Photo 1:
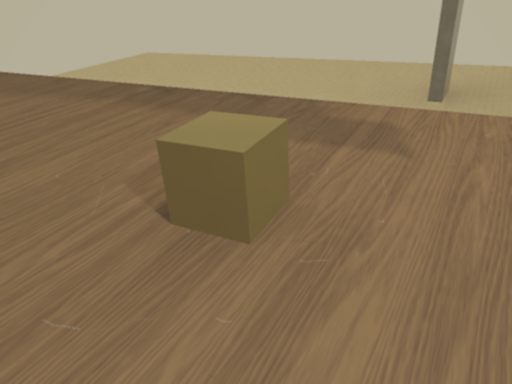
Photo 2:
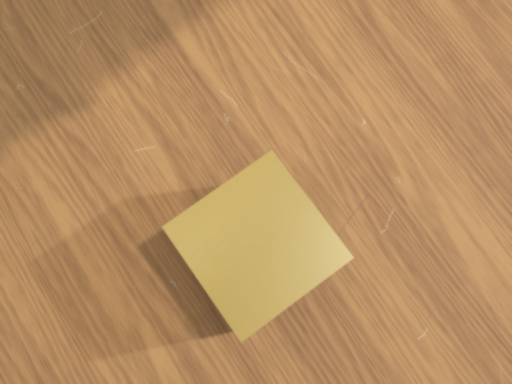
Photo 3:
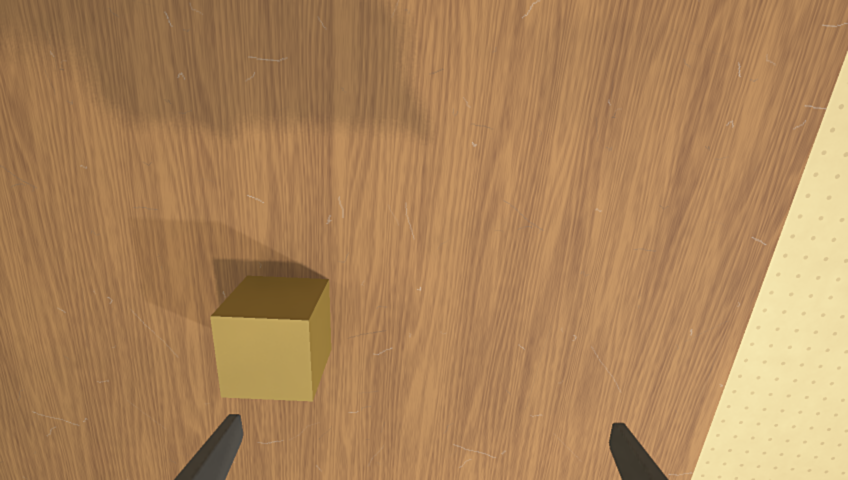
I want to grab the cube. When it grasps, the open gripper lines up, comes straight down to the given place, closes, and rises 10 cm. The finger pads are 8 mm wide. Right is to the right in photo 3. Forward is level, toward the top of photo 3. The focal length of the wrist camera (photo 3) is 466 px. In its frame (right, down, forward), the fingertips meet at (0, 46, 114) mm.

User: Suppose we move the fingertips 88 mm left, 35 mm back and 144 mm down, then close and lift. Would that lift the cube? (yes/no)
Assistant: yes

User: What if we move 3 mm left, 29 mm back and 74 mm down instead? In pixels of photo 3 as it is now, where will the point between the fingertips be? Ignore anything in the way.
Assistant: (421, 356)

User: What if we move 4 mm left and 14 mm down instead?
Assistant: (412, 391)

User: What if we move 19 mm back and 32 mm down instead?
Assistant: (426, 404)

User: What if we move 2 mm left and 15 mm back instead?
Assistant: (418, 477)
